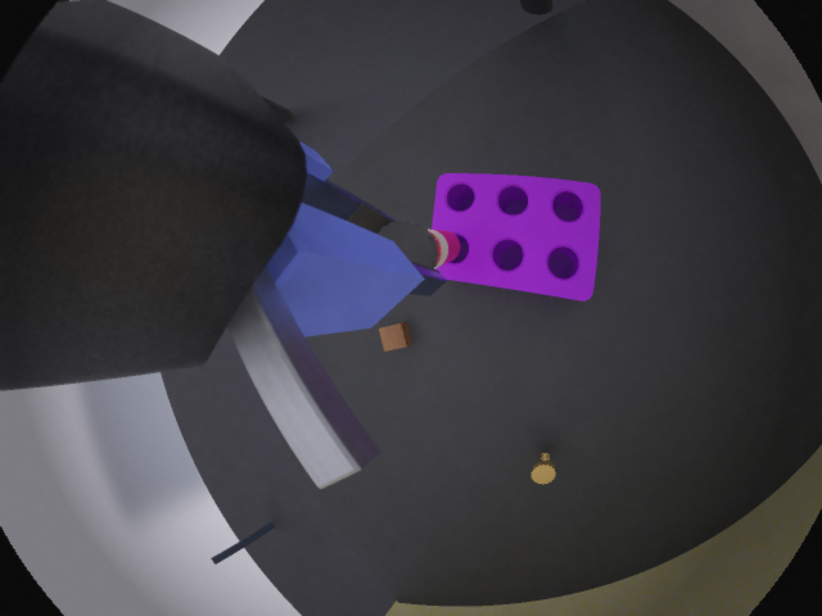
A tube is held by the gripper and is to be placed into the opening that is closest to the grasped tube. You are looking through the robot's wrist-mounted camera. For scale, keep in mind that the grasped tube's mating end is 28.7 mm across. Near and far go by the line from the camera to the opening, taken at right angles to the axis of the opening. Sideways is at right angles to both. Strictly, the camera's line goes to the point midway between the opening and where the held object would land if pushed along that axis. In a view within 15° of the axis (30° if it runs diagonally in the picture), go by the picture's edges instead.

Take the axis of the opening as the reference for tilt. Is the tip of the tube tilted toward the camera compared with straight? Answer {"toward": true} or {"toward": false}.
{"toward": false}

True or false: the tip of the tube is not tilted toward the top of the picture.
False

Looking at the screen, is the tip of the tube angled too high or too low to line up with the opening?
Too high

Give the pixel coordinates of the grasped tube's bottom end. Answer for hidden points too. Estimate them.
[444, 246]

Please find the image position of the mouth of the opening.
[454, 248]

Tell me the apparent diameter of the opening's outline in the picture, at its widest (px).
30

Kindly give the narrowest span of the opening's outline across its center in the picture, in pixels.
28

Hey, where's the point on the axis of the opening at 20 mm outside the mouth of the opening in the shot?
[447, 245]

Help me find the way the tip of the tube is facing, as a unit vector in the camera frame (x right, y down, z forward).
[0.33, -0.23, 0.92]

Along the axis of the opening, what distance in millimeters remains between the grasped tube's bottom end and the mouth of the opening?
Hard to tell from this far: probably 4 to 33 mm. A closer look would settle it.

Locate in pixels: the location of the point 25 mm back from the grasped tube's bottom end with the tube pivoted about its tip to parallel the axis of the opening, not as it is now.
[434, 242]

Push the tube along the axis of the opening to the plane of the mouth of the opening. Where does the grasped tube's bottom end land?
[453, 249]
